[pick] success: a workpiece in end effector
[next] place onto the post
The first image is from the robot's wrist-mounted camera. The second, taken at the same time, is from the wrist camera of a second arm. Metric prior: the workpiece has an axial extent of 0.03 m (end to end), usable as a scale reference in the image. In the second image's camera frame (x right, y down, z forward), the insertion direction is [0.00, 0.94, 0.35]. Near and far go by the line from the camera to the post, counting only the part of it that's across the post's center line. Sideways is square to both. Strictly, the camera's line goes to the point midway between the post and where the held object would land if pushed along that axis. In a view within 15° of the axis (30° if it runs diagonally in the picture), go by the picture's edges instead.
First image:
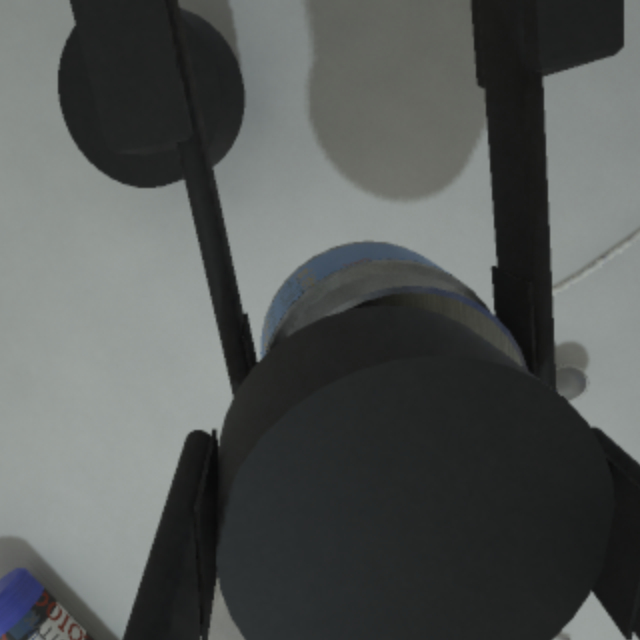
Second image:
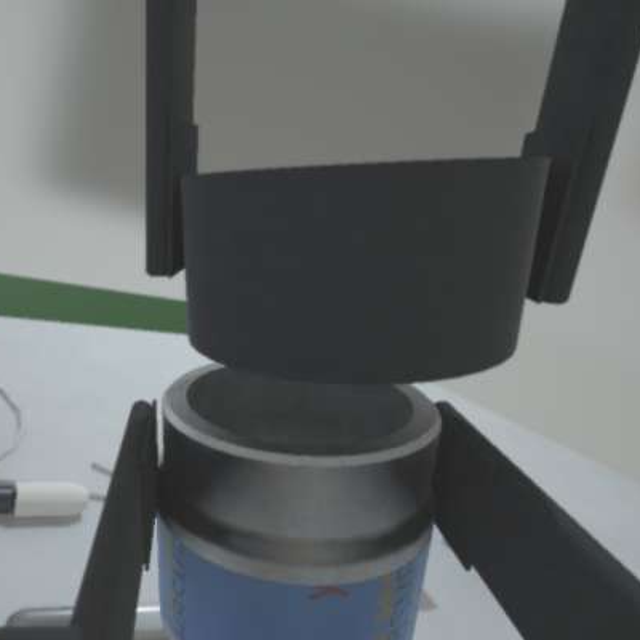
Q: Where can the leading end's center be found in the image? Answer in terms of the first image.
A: [375, 459]
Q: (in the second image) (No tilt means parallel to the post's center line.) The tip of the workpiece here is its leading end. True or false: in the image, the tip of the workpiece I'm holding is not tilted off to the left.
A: True
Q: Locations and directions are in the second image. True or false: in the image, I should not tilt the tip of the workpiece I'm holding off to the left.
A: False
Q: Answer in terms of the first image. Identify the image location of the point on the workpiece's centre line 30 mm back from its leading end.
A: [418, 548]
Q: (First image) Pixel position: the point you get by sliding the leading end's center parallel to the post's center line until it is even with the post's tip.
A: [365, 433]
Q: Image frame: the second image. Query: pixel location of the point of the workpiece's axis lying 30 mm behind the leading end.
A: [349, 170]
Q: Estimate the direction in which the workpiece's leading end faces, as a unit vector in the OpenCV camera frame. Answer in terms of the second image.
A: [0.04, 0.94, 0.35]
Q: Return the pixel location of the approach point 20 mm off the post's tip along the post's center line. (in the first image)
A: [426, 460]
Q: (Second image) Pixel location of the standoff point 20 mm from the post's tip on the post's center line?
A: [302, 297]
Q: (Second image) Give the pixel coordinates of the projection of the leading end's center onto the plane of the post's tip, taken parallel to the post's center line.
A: [334, 391]
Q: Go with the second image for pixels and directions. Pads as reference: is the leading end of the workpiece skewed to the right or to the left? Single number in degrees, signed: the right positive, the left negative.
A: +4.5
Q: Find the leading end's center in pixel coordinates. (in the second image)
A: [340, 332]
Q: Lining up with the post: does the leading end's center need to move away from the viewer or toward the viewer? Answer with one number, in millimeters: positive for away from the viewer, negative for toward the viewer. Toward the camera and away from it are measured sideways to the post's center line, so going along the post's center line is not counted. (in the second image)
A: -3.9
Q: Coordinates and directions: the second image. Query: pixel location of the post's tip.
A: [296, 394]
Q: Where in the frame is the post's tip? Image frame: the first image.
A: [403, 417]
